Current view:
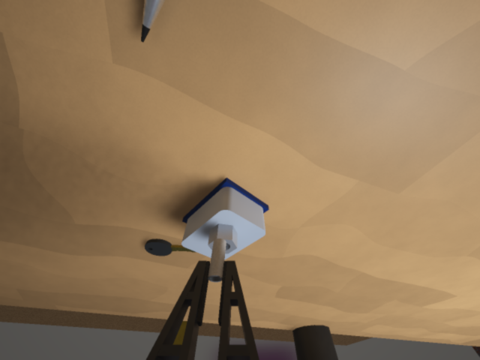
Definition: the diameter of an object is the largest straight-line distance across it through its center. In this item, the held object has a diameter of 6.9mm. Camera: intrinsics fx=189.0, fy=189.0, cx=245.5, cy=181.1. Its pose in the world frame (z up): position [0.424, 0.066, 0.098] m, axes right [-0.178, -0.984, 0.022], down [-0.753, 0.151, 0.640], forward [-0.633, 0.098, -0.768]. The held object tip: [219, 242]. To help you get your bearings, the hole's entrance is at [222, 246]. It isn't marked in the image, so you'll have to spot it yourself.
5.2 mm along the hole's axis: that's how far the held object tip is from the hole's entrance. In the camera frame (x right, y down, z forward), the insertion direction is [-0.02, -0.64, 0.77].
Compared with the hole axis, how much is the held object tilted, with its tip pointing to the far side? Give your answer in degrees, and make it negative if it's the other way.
1
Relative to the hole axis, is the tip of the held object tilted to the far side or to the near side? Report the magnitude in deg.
1° to the far side
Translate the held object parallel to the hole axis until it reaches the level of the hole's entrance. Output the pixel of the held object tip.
[220, 234]
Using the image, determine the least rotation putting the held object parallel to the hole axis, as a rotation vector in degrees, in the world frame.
[1, -2, 0]
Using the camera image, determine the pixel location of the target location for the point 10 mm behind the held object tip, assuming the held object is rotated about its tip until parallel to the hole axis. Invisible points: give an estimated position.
[218, 259]
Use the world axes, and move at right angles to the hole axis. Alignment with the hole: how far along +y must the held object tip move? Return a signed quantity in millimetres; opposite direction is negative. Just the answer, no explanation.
2.2
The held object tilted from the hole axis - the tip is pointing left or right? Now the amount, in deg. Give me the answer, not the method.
1° right
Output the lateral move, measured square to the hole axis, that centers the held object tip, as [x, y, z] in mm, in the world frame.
[-12.8, 2.2, 0.0]
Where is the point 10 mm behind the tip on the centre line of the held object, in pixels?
[217, 259]
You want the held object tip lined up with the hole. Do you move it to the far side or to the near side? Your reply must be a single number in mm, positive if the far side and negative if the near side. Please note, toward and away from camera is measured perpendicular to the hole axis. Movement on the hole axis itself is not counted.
12.8
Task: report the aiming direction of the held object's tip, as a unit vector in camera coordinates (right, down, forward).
[0.00, -0.62, 0.78]
